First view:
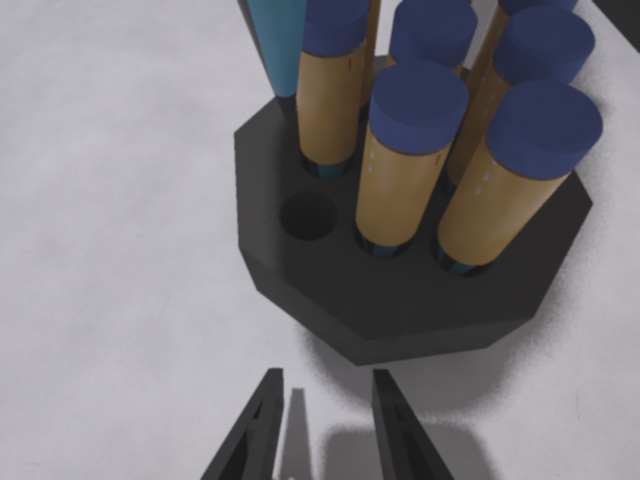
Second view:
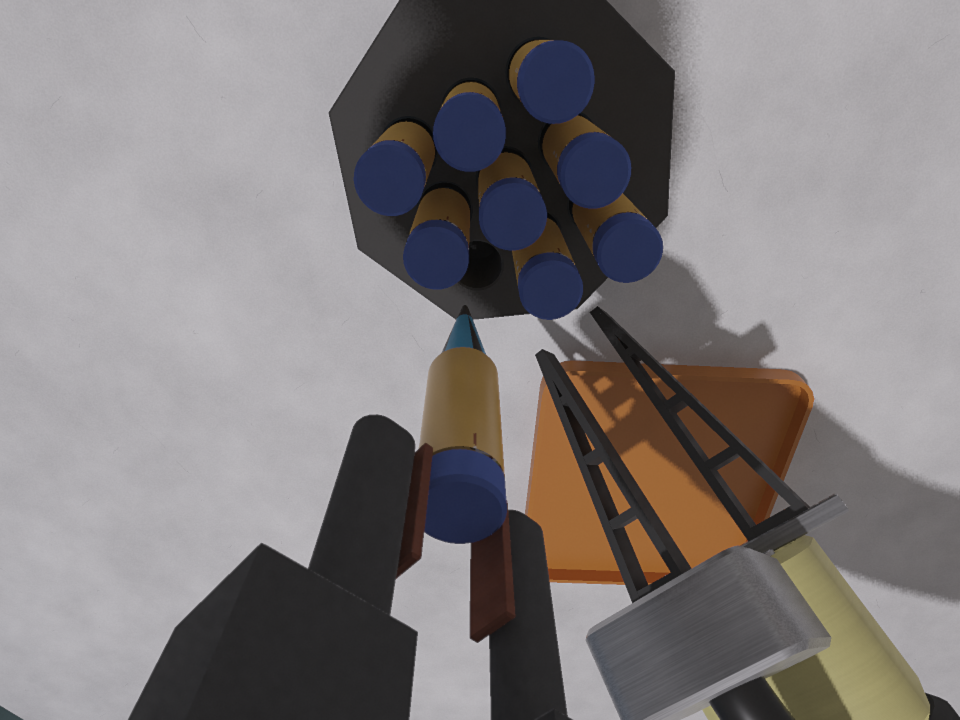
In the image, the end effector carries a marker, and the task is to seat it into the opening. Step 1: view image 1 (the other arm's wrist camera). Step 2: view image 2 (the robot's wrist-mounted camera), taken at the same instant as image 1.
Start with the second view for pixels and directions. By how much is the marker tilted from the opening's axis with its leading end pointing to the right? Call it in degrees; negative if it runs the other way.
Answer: 0
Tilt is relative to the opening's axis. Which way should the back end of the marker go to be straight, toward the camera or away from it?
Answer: Toward the camera, by 2°.
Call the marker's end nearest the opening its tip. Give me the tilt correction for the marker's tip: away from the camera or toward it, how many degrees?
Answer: Away from the camera, 2°
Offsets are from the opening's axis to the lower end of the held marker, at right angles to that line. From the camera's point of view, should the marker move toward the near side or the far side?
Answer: Toward the near side.
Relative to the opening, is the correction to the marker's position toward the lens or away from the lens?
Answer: Toward the lens
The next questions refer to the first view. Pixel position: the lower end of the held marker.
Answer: (289, 122)
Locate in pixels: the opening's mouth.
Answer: (309, 213)
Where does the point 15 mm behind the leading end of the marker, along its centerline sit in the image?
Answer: (282, 71)
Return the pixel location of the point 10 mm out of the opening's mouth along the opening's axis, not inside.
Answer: (308, 196)
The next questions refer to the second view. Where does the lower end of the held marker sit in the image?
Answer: (465, 307)
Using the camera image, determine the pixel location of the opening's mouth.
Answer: (477, 265)
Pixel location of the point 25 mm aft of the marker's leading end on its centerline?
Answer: (464, 344)
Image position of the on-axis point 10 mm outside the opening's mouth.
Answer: (477, 274)
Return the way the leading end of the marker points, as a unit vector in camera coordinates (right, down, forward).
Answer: [0.00, -0.51, 0.86]
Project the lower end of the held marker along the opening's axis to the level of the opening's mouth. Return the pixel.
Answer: (466, 267)
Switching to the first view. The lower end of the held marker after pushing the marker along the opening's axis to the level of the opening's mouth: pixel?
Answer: (299, 207)
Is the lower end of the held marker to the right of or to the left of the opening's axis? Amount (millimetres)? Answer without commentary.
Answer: Left, 3 mm
